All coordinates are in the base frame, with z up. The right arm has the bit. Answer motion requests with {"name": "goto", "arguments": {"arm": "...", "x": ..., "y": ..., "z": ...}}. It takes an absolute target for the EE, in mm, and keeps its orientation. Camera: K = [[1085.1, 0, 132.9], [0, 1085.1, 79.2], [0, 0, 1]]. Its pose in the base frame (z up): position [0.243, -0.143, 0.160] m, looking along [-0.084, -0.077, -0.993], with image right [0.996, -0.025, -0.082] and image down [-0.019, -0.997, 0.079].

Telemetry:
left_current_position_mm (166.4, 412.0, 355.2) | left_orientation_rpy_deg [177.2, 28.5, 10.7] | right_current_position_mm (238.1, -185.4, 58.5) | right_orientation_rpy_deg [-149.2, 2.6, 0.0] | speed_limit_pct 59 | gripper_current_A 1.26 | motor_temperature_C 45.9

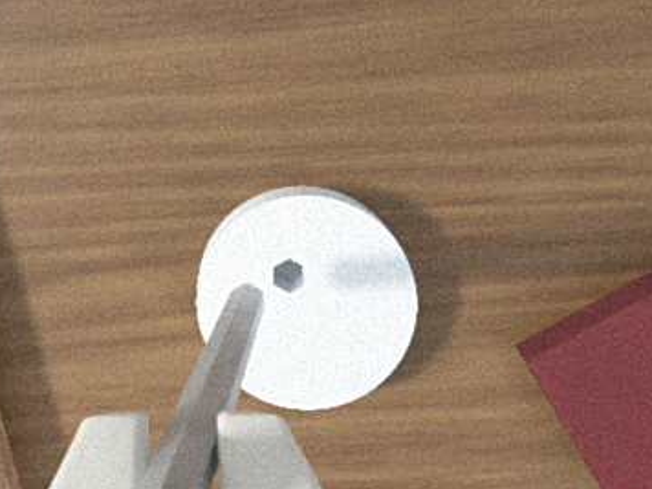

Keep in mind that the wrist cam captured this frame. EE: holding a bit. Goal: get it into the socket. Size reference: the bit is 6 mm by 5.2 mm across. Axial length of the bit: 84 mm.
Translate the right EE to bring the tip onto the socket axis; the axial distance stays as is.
{"name": "goto", "arguments": {"arm": "right", "x": 245.5, "y": -186.0, "z": 58.5}}
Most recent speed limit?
59%
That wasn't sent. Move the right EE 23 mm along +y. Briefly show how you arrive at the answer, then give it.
Now at (238.1, -185.4, 58.5)
Move by (0.0, 23.0, 0.0)
x: 238.1 + 0.0 = 238.1
y: -185.4 + 23.0 = -162.4
z: 58.5 + 0.0 = 58.5
=> {"name": "goto", "arguments": {"arm": "right", "x": 238.1, "y": -162.4, "z": 58.5}}
